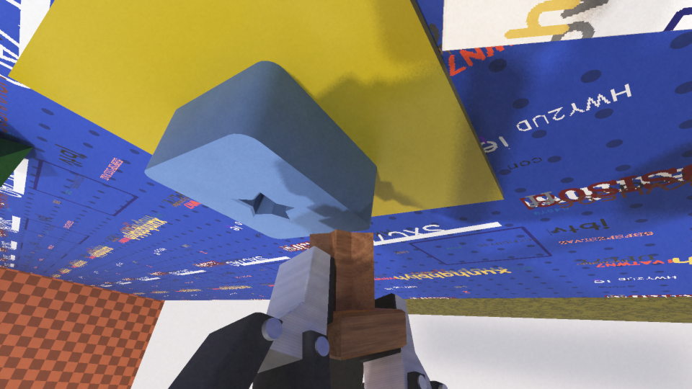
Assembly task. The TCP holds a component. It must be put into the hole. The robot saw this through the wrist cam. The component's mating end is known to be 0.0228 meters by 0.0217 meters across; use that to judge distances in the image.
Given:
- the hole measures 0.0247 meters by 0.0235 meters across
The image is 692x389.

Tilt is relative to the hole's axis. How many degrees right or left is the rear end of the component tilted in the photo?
10° right.

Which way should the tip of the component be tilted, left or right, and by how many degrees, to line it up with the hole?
Right, 10 degrees

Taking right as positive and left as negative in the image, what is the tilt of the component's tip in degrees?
-10°

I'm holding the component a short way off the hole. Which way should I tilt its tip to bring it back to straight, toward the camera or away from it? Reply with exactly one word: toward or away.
away

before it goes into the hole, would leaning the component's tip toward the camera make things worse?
yes

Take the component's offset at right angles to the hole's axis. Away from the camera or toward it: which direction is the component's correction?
Away from the camera.

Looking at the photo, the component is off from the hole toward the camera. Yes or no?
Yes

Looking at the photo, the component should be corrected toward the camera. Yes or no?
No

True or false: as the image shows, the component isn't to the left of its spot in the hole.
True

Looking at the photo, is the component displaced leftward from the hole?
No

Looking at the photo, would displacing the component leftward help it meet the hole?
Yes
